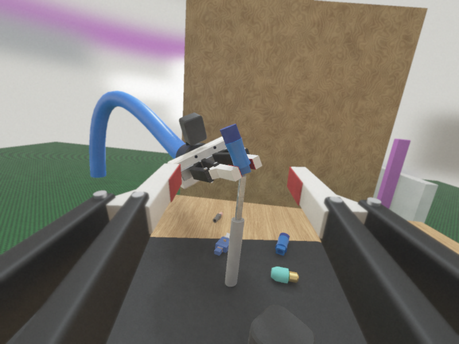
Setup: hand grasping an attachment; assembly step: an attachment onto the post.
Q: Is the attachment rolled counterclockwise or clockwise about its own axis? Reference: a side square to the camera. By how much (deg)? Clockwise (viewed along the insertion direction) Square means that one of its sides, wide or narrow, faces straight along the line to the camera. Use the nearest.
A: Can't tell exactly from this view: probably between 37° clockwise and 1° counterclockwise. I'd look again from closer, or from another side.

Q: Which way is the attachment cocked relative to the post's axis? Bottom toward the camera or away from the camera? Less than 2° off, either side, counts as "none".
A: Away

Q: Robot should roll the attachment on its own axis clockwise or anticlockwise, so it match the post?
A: anticlockwise

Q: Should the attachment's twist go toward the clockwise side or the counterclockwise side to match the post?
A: counterclockwise

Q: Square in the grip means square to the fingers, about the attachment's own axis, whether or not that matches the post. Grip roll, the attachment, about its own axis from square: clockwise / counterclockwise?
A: Clockwise

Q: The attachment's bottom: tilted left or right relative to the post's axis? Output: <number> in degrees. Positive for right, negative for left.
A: 26

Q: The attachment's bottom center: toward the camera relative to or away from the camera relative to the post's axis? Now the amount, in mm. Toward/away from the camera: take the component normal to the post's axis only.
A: Hard to tell from this view: somewhere between 11.0 mm toward and 8.0 mm away. I'd look again from closer, or from another side.

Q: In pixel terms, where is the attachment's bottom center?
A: (245, 172)

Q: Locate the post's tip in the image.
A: (242, 175)

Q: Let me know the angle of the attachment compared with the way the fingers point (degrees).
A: 90°

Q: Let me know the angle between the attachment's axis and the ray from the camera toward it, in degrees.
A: 71°

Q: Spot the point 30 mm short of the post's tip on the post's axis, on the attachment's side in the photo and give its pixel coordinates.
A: (245, 149)

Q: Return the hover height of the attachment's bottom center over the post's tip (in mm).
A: 3.8 mm

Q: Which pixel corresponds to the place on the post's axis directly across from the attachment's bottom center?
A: (243, 171)

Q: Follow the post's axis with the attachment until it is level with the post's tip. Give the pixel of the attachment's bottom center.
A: (244, 175)
